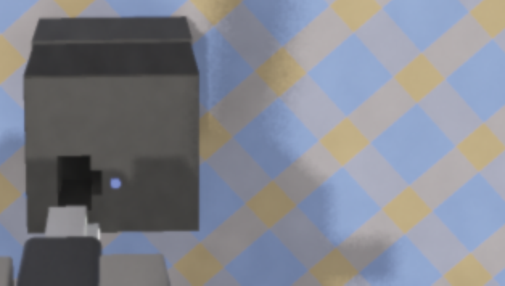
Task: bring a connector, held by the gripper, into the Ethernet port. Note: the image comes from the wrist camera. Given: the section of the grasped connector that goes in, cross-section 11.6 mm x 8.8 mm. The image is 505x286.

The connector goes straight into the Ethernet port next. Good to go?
Yes. It's lined up and straight, so slide it straight in.
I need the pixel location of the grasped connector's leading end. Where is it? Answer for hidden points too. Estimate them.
(68, 236)
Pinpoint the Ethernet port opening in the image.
(74, 183)
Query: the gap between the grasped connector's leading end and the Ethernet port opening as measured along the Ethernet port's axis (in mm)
22
